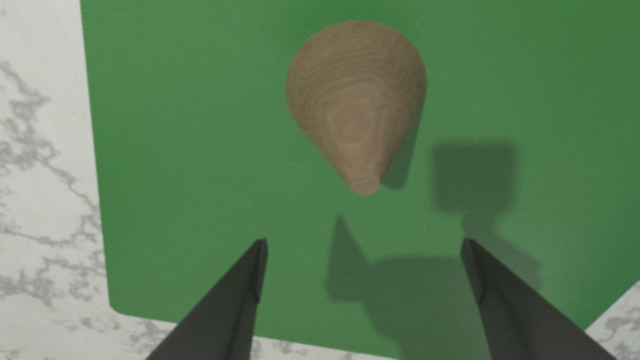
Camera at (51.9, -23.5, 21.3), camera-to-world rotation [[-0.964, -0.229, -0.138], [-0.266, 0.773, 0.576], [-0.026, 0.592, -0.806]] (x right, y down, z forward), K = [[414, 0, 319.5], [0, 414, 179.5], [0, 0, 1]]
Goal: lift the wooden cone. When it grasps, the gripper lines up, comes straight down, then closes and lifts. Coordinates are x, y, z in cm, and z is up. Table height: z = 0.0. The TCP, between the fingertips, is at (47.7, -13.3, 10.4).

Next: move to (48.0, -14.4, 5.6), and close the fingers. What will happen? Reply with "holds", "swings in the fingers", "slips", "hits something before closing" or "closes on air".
holds

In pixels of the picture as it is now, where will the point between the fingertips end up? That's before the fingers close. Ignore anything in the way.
(358, 149)

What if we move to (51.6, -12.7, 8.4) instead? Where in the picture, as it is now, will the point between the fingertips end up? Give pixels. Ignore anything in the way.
(264, 199)

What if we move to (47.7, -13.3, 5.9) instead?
(357, 174)
